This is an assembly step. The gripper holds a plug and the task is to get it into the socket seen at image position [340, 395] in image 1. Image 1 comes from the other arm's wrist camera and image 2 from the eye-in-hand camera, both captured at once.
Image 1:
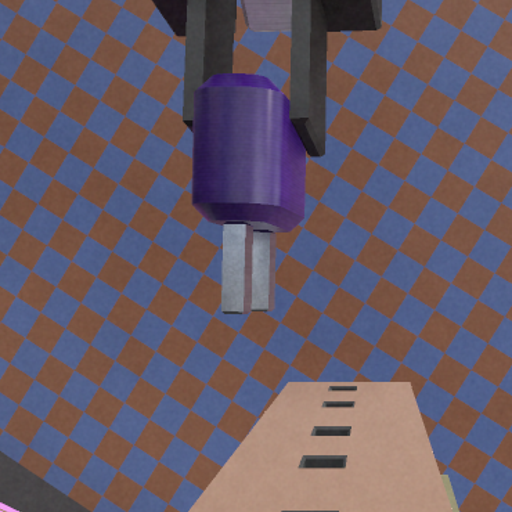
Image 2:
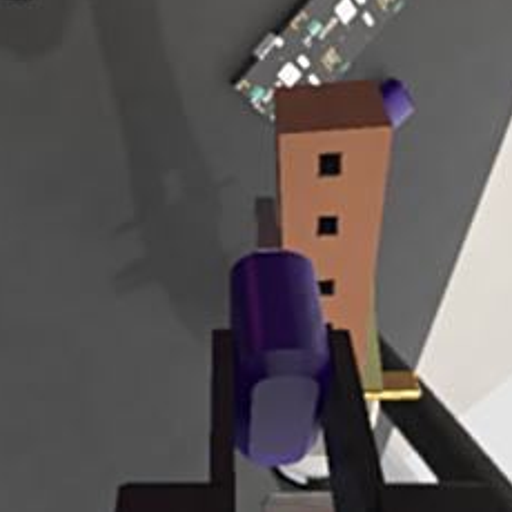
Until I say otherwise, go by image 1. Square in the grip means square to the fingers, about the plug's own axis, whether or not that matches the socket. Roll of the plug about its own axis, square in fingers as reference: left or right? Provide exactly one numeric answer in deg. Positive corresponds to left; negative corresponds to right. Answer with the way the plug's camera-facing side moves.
0
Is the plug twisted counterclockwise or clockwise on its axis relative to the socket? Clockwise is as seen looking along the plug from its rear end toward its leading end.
Clockwise
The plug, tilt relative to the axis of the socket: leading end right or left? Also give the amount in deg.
Left, 1 degree
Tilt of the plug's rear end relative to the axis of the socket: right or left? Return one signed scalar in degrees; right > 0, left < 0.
1
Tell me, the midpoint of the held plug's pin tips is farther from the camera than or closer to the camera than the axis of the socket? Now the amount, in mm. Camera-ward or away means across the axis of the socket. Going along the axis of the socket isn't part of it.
Farther, 5.4 mm
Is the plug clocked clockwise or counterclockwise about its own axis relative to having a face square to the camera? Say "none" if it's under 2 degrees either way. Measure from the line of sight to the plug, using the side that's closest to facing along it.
Clockwise
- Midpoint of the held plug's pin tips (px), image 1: (249, 312)
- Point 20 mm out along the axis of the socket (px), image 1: (340, 289)
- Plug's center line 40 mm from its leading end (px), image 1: (254, 103)
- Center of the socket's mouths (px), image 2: (328, 197)
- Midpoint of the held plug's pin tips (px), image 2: (261, 239)
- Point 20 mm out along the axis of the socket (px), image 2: (341, 261)
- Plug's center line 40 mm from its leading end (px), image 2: (279, 413)
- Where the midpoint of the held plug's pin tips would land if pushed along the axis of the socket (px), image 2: (257, 190)
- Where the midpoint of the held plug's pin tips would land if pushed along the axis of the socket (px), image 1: (250, 393)
